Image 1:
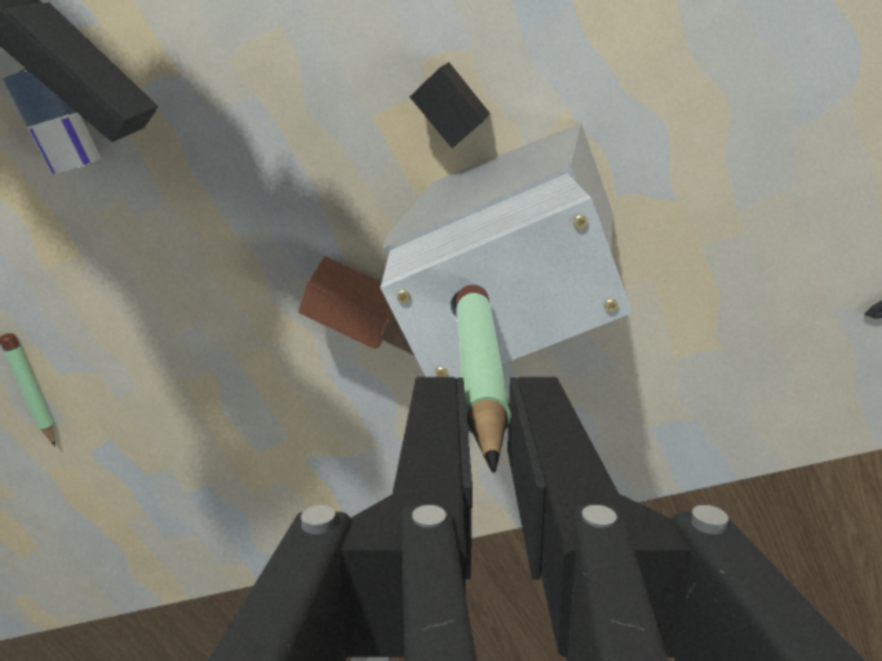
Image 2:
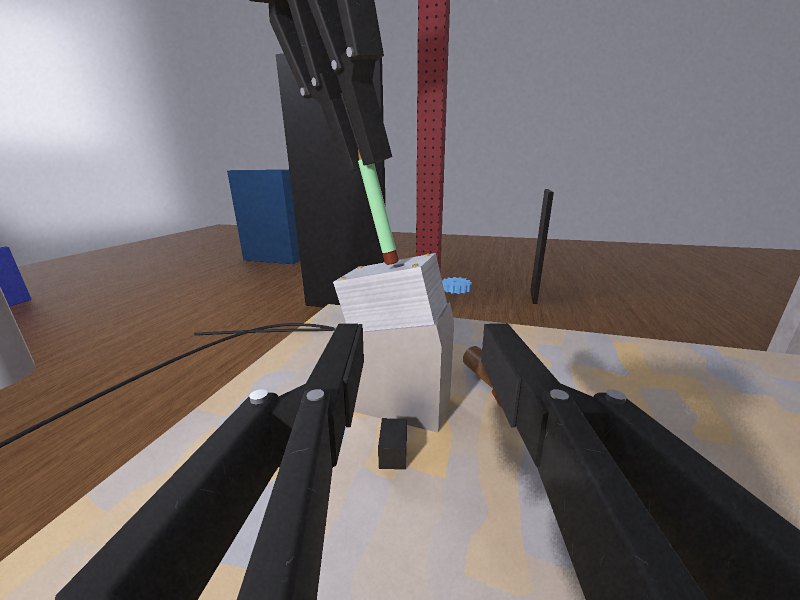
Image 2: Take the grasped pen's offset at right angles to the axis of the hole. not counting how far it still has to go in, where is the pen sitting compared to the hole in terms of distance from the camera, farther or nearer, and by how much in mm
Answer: nearer, 2.2 mm
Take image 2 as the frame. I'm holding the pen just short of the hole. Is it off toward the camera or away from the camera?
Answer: It's off toward the camera.
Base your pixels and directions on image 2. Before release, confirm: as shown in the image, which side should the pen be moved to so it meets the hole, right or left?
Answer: Right
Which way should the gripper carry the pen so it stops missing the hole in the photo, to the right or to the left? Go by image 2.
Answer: It should carry it to the right.
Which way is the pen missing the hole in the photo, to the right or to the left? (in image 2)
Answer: It's missing it to the left.
